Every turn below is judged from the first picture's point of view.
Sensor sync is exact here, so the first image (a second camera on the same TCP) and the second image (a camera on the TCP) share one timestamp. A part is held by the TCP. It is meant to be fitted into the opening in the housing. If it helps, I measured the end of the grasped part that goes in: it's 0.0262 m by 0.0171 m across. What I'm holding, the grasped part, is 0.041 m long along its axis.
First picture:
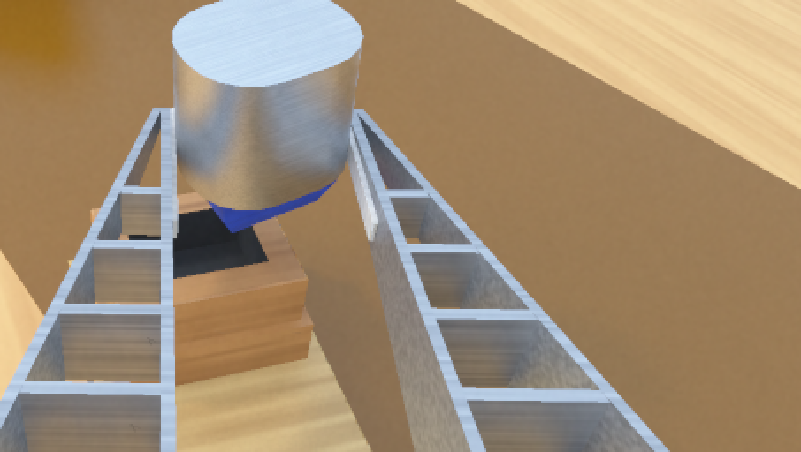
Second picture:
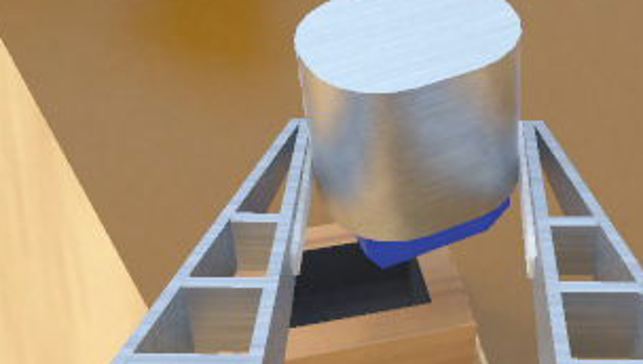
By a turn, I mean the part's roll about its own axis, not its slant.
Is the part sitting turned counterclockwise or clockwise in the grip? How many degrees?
26° counterclockwise
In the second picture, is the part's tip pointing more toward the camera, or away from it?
away
